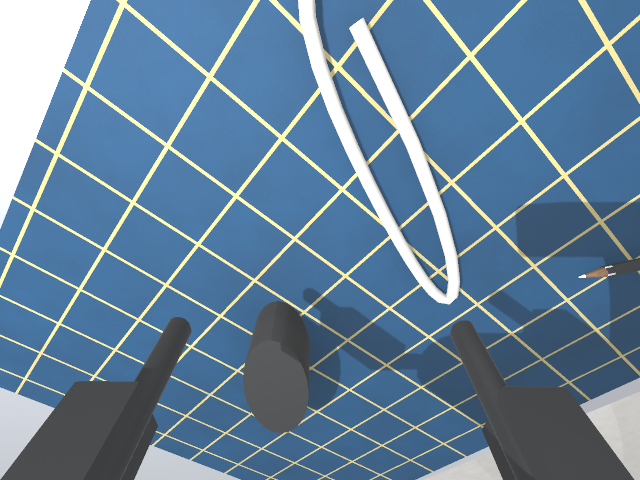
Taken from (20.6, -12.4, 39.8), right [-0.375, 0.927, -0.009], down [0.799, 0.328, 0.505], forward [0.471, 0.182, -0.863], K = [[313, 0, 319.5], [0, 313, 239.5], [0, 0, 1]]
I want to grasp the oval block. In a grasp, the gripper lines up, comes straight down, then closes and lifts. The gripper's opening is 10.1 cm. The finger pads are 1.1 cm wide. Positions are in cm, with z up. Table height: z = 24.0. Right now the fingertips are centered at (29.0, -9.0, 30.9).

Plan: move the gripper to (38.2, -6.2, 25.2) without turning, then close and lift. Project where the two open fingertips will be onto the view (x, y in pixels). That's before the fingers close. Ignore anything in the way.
(238, 363) and (381, 365)

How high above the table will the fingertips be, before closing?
1.2 cm

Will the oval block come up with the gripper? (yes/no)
yes
